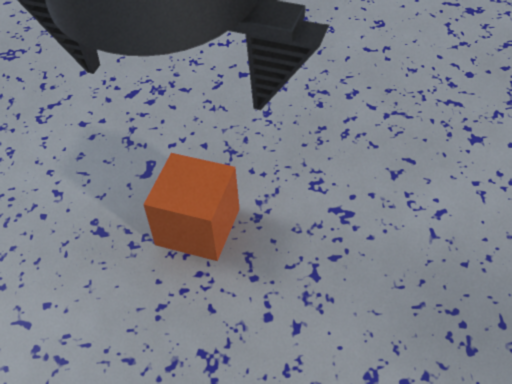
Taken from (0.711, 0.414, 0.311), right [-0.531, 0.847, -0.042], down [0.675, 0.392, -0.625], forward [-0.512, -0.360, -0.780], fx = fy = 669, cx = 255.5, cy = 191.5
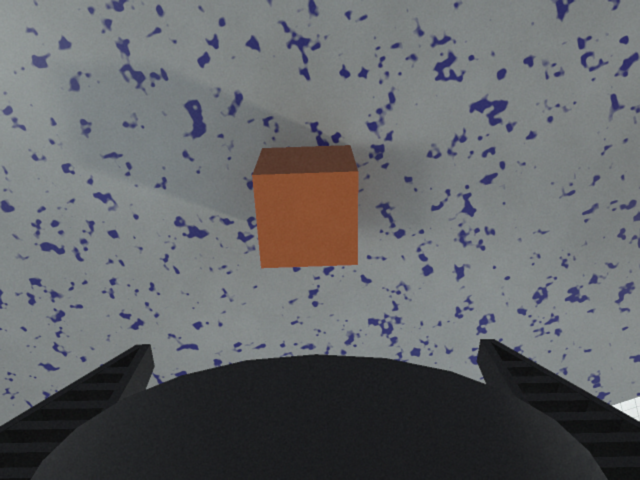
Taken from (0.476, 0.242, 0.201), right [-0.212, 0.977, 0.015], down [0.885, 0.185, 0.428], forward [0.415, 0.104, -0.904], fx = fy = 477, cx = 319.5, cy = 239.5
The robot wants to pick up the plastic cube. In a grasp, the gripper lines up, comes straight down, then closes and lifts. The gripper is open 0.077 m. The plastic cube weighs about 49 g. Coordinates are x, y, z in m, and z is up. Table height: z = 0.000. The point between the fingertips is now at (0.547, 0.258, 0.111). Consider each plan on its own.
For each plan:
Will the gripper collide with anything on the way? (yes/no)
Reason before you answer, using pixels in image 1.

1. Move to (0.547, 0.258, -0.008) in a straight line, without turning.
Path of the gripper's tip: (174, 86) to (202, 239)
Height above the table: 0.111 m to -0.008 m
After 0.112 m, a finger hits the table at (132, 218).
Answer: yes

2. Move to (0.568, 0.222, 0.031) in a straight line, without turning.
Path of the gripper's tip: (174, 86) to (116, 198)
Height above the table: 0.111 m to 0.031 m
After 0.083 m, a finger hits the plastic cube at (195, 204).
Answer: yes
